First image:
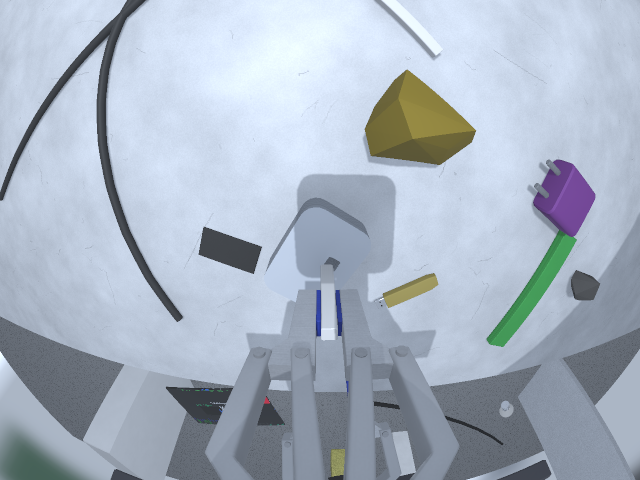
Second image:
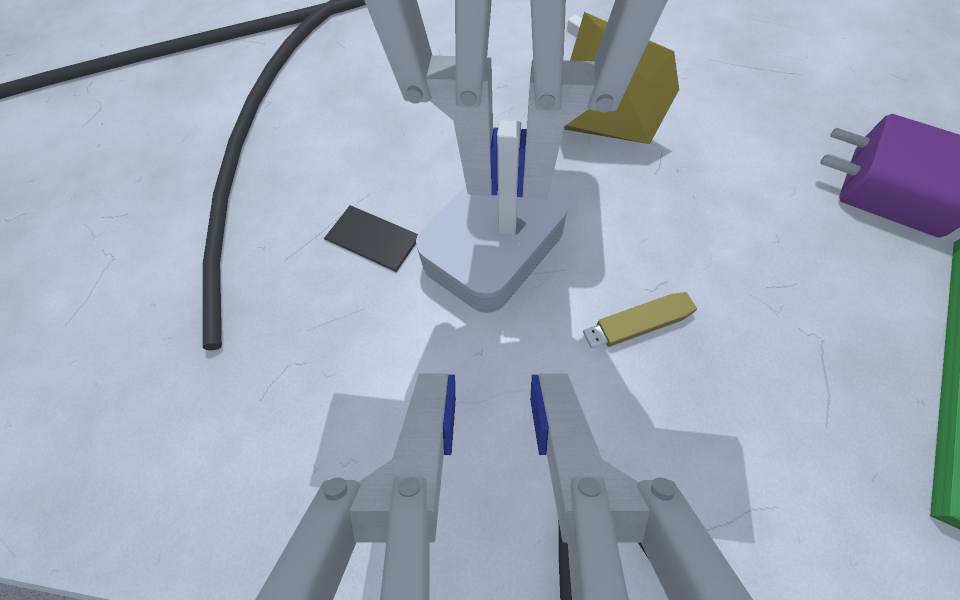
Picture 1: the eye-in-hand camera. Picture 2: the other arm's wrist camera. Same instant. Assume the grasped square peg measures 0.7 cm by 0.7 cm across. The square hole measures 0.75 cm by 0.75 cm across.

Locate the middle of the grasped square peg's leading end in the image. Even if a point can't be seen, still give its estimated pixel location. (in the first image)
(326, 269)

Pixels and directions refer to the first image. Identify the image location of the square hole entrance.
(331, 264)

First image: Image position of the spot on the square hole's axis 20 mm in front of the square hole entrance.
(333, 283)

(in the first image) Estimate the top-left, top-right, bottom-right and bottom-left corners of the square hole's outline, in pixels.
(329, 256), (340, 262), (333, 272), (322, 266)

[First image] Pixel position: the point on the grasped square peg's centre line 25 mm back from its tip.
(327, 295)

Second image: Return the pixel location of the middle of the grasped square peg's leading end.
(507, 227)

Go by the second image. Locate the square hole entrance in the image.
(514, 224)

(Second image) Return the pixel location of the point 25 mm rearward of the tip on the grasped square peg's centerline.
(508, 187)

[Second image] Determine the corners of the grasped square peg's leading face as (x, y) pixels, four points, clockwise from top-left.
(499, 220), (516, 221), (515, 235), (498, 234)

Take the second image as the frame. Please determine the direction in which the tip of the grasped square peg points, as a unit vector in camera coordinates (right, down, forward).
[0.04, 0.44, 0.90]

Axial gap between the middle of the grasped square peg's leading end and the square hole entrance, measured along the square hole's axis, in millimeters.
1.3 mm

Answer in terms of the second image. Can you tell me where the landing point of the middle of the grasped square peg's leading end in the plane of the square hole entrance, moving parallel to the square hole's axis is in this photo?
(507, 229)

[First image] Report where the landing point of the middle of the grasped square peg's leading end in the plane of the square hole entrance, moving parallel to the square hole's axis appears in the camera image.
(326, 268)

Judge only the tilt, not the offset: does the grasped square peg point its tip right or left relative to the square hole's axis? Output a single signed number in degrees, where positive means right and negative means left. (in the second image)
0

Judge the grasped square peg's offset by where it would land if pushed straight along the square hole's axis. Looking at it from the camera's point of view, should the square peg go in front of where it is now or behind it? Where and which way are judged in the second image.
behind

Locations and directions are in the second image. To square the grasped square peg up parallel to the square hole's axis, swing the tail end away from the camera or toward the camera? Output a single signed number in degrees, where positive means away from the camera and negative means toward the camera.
0

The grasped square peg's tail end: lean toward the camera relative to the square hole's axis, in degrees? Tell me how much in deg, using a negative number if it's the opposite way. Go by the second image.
0

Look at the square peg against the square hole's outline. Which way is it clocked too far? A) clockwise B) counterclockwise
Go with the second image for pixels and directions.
B

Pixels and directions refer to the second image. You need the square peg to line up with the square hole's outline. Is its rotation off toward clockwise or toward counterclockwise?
It's off toward counterclockwise.
